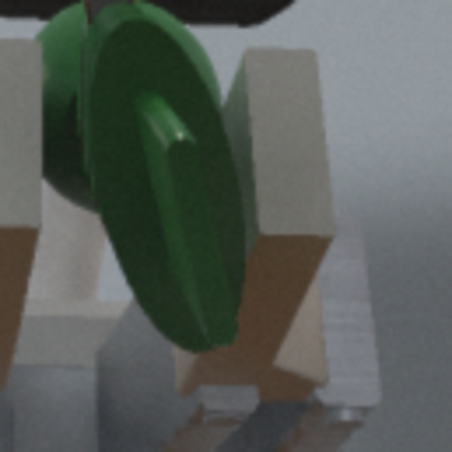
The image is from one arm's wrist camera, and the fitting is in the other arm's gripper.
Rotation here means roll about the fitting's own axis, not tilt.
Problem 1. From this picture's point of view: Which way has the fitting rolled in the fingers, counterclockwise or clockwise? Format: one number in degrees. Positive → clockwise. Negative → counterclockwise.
-15
